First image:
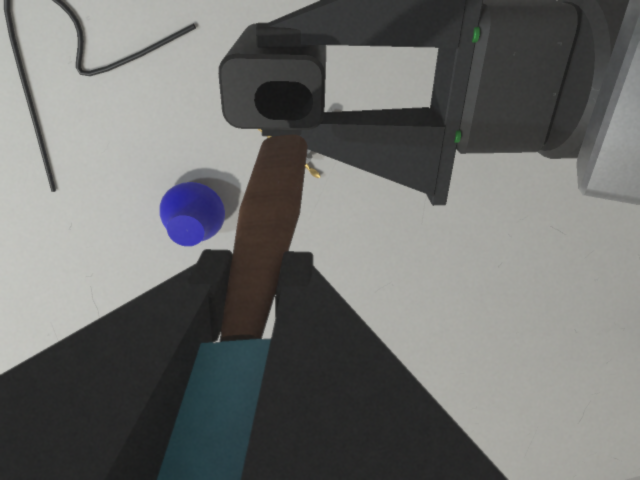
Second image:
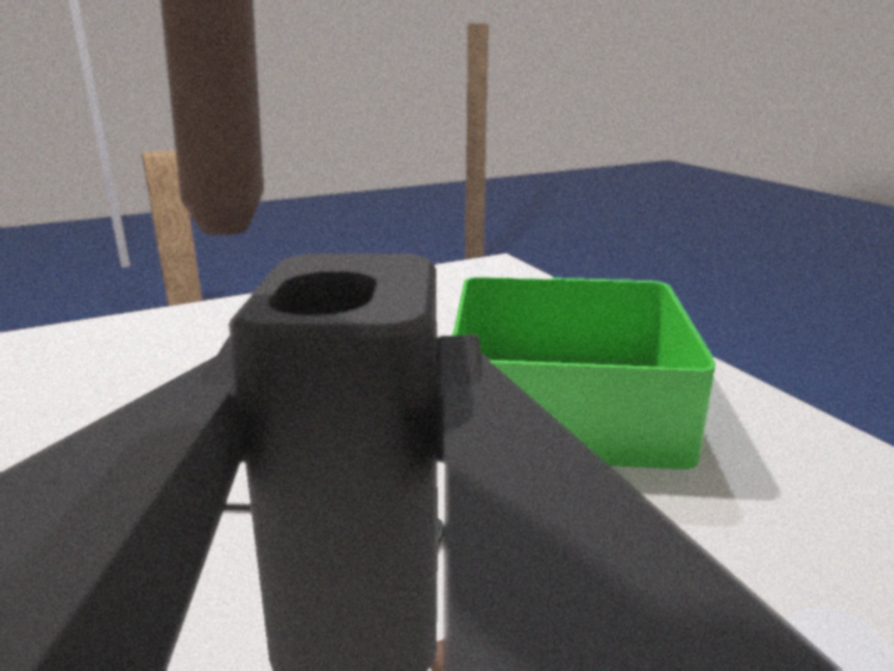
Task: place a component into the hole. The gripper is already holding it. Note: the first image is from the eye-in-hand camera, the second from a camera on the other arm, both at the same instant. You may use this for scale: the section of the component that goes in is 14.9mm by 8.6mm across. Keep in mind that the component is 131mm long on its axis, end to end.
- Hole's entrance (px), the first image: [283, 101]
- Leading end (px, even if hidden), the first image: [285, 144]
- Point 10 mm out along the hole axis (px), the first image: [281, 111]
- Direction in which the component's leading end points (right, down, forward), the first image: [0.02, -0.52, 0.85]
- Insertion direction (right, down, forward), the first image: [0.02, -0.55, 0.83]
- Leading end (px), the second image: [227, 227]
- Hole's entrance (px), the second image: [325, 291]
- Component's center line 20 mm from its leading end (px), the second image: [213, 49]
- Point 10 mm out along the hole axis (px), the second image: [319, 212]
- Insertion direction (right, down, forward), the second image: [0.00, 0.93, 0.36]
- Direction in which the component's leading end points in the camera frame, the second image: [-0.04, 0.93, 0.36]
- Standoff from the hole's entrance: 8.3 mm
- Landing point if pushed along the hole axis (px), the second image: [234, 293]
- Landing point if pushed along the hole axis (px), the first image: [287, 134]
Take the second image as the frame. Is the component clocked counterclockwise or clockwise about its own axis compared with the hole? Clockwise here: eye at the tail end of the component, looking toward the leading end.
Counterclockwise
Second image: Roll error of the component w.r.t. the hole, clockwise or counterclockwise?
Counterclockwise
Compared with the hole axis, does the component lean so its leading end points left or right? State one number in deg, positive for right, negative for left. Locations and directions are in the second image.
-2
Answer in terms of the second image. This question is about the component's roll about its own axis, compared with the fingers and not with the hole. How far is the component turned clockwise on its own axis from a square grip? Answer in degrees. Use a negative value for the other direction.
-8
